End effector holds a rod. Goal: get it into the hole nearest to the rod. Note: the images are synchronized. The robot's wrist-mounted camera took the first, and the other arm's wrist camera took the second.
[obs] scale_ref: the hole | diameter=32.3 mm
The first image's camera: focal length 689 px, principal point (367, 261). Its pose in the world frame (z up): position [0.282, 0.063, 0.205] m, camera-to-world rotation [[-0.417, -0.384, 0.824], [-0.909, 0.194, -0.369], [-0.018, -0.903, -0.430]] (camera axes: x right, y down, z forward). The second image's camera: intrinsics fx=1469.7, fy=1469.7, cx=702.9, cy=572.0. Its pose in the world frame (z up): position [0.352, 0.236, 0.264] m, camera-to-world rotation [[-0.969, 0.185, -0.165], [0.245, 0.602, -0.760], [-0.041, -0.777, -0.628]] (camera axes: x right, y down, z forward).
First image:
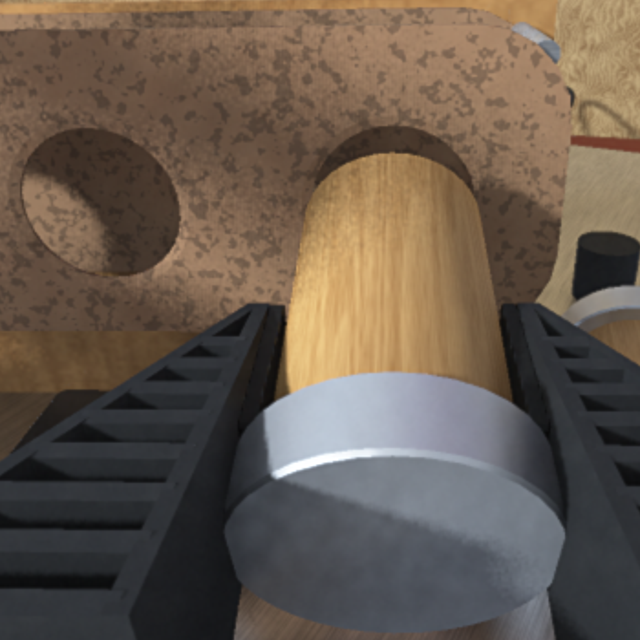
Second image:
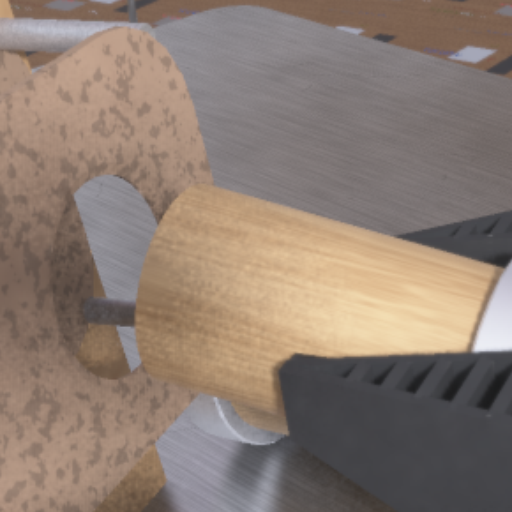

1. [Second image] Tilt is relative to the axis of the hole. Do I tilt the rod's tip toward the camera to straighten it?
No.

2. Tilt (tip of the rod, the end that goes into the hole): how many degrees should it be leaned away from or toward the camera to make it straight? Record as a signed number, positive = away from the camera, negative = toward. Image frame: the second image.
7°

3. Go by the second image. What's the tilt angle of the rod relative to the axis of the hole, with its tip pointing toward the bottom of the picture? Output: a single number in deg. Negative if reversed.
-11

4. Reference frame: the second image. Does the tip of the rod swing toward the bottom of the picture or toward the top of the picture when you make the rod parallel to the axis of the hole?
down

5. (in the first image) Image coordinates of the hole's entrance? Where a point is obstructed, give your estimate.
(393, 207)

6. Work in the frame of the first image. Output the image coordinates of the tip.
(392, 230)

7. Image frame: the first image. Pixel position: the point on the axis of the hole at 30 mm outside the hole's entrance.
(392, 275)

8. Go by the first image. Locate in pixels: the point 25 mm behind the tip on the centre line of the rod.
(392, 327)

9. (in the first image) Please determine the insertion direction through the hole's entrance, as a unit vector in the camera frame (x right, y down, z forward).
[0.04, -0.43, 0.90]

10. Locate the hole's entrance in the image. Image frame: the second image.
(119, 278)

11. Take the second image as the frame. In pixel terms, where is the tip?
(186, 283)

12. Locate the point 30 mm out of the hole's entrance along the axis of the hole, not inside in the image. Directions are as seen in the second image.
(292, 291)

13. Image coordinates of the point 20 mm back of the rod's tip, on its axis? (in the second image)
(305, 318)

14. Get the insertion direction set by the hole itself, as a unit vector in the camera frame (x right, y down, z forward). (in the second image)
[-0.98, -0.11, 0.19]

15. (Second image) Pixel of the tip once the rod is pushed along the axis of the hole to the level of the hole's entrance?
(119, 278)

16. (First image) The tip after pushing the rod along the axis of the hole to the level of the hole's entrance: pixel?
(392, 206)
